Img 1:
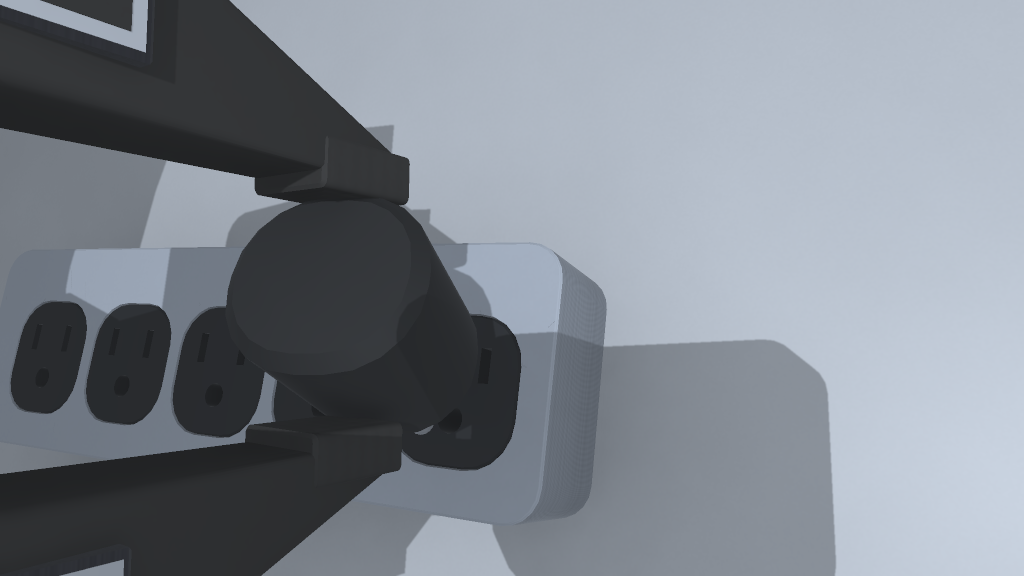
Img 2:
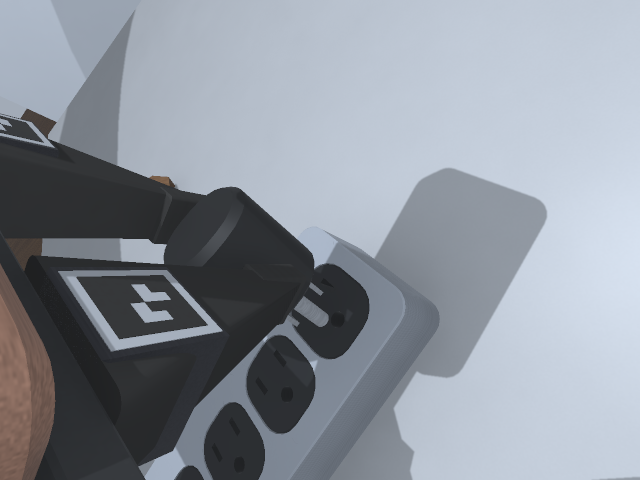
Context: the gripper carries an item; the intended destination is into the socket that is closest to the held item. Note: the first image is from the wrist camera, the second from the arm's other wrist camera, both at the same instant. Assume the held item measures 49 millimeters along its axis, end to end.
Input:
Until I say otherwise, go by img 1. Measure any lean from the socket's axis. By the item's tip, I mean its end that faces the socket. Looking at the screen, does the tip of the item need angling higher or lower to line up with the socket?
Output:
Higher
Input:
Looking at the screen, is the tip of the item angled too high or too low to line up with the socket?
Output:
Too low
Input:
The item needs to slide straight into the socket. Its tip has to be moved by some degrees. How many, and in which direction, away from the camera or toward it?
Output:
11 degrees, toward the camera.
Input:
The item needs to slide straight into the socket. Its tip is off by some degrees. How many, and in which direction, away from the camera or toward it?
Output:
11 degrees, away from the camera.
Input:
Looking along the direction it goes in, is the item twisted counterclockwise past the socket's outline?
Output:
Yes.
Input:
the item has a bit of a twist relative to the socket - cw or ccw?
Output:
ccw
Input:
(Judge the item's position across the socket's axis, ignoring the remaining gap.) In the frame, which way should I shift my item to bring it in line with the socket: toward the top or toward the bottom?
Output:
top
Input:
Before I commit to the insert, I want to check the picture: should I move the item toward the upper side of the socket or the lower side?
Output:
Move it toward the upper side in the picture.
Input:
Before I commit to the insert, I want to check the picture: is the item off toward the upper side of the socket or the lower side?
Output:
It's off toward the lower side in the picture.
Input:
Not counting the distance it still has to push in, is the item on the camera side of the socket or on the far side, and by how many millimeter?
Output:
On the far side, 1 mm.
